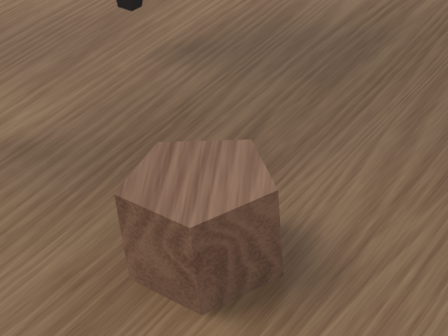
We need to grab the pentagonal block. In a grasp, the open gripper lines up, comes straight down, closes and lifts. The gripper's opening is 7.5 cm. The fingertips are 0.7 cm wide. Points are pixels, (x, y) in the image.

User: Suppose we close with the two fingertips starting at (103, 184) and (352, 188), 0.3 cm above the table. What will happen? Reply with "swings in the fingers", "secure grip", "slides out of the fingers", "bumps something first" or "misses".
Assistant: misses
